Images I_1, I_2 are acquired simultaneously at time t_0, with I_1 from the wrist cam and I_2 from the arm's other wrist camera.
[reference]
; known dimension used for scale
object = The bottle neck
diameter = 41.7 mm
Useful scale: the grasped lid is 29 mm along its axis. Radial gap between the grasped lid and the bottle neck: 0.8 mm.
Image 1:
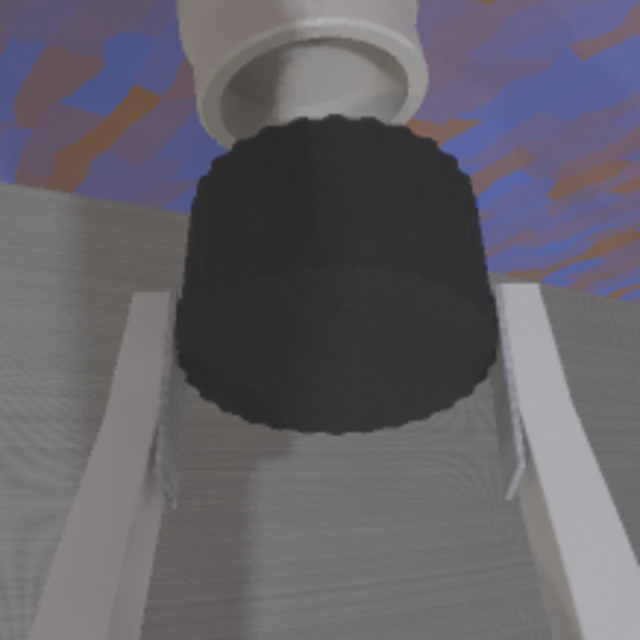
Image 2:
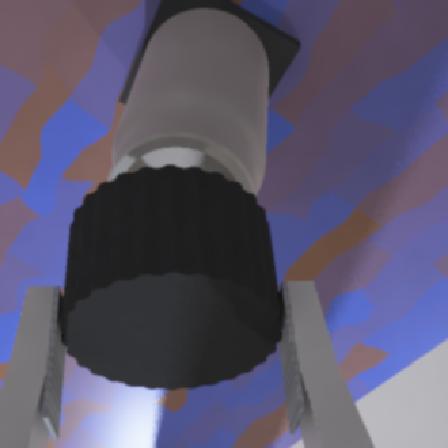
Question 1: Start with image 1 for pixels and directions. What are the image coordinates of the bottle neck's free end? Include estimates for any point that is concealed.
(314, 101)
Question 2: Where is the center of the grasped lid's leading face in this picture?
(334, 219)
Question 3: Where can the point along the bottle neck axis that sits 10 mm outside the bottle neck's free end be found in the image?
(323, 145)
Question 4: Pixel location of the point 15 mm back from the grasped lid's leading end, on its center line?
(335, 290)
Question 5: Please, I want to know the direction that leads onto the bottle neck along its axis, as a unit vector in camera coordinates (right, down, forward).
[-0.17, -0.92, 0.35]
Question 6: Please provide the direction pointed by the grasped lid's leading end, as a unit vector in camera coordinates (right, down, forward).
[-0.03, -0.85, 0.53]
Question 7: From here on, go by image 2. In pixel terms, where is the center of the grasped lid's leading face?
(170, 240)
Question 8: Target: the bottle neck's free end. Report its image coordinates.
(180, 203)
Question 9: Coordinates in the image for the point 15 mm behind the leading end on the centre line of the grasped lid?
(171, 289)
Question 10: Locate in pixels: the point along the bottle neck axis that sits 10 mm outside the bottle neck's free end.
(176, 225)
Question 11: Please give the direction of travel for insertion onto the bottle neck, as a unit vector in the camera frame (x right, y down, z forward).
[0.11, -0.73, 0.67]
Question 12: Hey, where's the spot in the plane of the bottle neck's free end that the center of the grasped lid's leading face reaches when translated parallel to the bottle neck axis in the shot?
(180, 188)
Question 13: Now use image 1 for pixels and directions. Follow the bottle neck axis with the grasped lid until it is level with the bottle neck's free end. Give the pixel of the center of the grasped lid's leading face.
(315, 117)
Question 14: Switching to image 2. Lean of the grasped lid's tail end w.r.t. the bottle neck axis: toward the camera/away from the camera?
away
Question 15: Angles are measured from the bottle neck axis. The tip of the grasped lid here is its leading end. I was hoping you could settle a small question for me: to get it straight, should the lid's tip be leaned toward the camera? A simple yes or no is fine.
No
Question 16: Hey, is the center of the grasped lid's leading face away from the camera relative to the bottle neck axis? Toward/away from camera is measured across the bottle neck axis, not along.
no
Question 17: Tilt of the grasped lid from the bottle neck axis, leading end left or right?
left
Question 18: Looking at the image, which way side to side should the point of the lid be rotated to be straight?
Right
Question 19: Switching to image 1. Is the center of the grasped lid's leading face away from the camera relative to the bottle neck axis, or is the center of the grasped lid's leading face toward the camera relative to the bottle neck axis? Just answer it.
away
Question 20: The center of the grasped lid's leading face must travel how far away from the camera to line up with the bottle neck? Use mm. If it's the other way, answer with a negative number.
-4.7
